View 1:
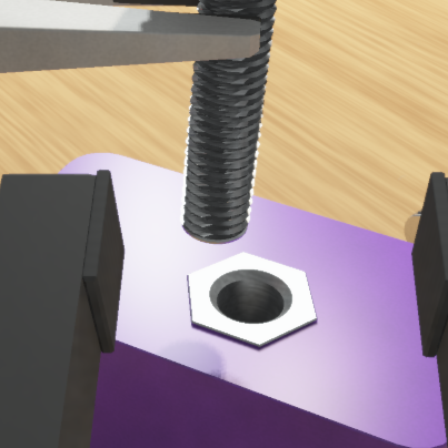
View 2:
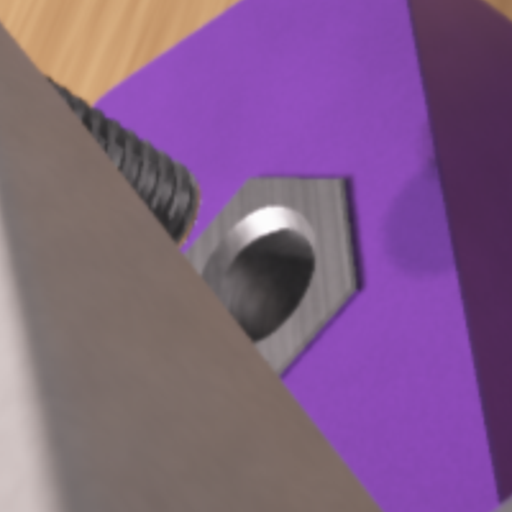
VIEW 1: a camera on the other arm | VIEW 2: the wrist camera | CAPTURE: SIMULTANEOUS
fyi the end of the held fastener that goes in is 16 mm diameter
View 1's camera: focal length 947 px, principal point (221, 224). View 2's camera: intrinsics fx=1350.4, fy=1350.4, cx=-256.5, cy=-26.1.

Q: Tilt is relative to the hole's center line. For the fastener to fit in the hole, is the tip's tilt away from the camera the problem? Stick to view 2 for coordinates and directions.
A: No
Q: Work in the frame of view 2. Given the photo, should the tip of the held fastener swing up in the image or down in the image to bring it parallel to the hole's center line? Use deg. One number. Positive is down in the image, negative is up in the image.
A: 0
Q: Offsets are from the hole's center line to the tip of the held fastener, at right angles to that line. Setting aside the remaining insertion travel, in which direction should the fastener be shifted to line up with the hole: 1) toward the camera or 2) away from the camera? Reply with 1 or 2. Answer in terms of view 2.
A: 2
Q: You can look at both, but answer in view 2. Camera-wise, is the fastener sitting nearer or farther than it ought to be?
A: nearer
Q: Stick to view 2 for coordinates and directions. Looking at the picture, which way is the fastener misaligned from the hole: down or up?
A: Down
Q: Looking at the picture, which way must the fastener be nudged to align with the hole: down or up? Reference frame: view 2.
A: Up
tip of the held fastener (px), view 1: (214, 225)
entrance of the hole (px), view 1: (250, 295)
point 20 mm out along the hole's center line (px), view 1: (256, 231)
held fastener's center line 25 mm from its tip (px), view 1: (223, 131)
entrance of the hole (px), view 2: (253, 276)
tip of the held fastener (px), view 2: (157, 224)
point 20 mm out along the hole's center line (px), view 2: (140, 203)
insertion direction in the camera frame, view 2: [0.82, 0.53, 0.22]
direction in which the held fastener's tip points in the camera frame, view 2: [0.83, 0.53, 0.18]
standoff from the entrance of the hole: 22.6 mm
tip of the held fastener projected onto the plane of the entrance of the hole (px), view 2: (292, 312)
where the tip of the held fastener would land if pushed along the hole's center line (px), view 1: (210, 299)
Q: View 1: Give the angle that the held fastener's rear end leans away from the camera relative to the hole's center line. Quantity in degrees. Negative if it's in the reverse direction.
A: 1
